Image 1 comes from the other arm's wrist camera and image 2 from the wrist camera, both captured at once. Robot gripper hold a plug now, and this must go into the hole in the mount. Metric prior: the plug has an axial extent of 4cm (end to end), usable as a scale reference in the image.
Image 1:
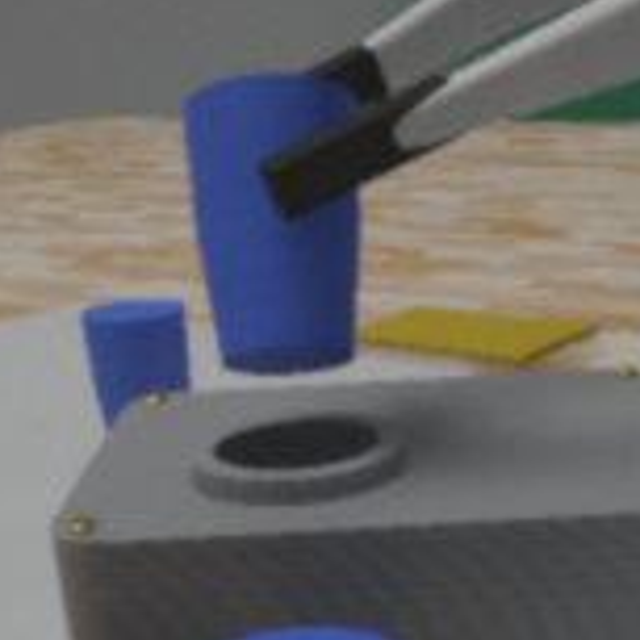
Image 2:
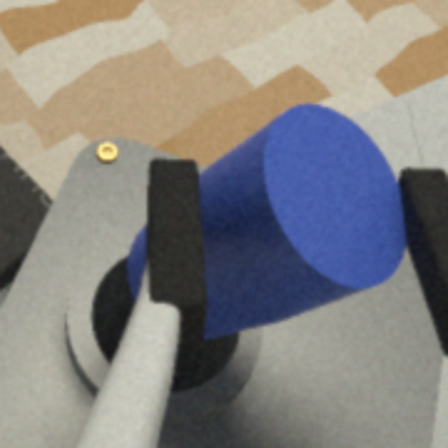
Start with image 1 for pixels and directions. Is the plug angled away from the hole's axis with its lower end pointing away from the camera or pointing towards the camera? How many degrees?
towards, 27°
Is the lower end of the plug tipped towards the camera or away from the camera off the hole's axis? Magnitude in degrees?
towards, 27°
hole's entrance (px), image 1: [296, 443]
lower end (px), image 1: [288, 361]
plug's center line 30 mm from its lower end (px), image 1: [274, 171]
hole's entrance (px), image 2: [166, 315]
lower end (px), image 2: [179, 277]
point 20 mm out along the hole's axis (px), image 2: [185, 256]
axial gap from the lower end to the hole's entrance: 13.2 mm
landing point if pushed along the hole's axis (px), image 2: [168, 315]
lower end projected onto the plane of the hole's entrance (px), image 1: [296, 443]
